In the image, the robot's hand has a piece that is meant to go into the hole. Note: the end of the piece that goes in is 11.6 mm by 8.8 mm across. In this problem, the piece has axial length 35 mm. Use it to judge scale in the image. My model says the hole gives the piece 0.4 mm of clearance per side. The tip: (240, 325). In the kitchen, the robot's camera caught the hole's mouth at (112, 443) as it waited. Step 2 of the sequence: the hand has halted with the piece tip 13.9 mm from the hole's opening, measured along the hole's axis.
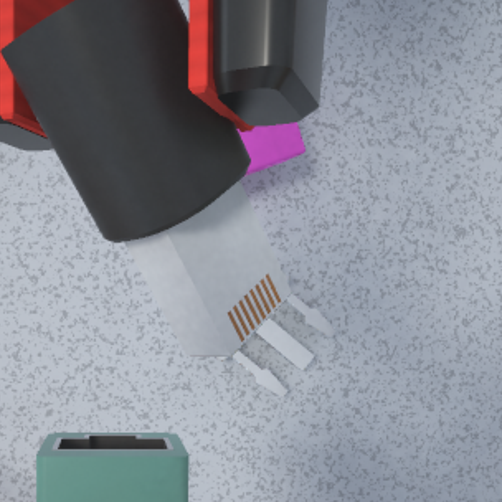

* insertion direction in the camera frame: [-0.01, 1.00, 0.04]
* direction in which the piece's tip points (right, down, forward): [0.47, 0.81, 0.36]
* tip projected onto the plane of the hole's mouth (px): (239, 454)

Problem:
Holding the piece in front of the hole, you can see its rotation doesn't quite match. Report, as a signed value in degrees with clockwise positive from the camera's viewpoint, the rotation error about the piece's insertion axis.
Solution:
-37 degrees

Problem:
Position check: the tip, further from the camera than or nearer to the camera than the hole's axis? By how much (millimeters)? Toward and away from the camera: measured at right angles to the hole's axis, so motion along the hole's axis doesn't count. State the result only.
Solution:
nearer, 5.2 mm

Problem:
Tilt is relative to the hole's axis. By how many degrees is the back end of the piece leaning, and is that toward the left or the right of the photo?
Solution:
27°, toward the left.

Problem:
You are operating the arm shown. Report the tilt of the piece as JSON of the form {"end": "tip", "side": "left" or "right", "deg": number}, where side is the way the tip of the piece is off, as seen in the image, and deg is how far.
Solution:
{"end": "tip", "side": "right", "deg": 27}

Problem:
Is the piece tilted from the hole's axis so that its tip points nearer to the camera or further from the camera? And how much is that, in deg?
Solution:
further, 23 degrees

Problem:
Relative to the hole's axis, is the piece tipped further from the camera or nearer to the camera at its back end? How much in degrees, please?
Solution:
nearer, 23 degrees
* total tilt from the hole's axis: 35 degrees
